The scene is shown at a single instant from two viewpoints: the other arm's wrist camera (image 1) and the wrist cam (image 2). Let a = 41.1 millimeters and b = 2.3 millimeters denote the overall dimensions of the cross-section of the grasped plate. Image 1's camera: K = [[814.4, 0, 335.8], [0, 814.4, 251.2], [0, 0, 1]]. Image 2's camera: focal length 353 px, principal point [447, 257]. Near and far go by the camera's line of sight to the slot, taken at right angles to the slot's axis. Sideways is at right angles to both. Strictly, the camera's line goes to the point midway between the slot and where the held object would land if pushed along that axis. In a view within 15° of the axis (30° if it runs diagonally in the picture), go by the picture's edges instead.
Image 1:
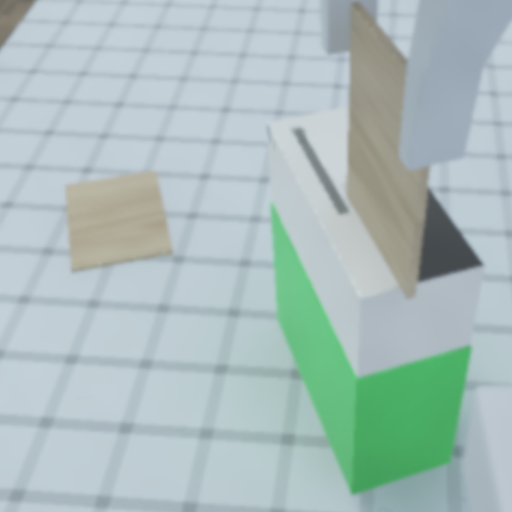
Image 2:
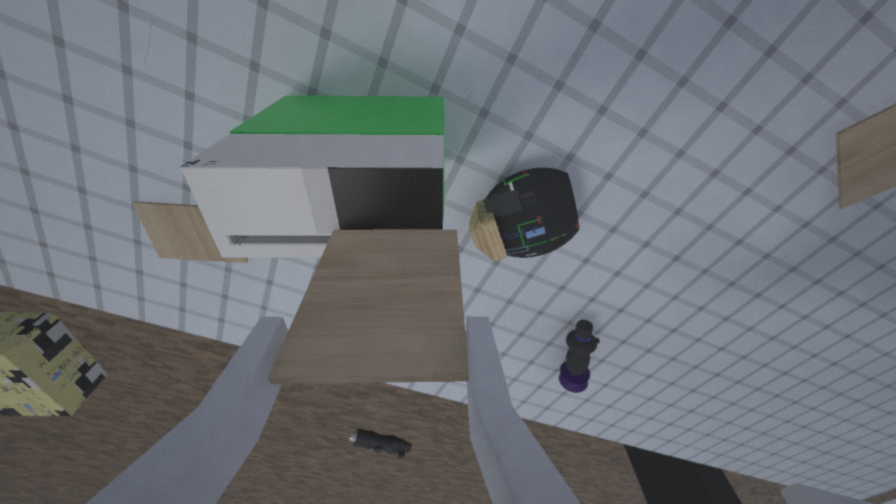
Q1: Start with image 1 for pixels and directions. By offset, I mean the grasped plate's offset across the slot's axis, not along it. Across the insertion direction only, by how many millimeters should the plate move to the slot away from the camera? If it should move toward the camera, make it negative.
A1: +31.7 mm
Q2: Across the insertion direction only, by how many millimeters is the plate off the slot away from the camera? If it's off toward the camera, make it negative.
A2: -31.7 mm
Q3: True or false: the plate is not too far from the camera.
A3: True
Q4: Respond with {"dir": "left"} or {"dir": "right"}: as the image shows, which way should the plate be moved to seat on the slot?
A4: {"dir": "left"}
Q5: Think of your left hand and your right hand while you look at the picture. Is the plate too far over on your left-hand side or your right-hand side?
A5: It's too far over on the right-hand side.
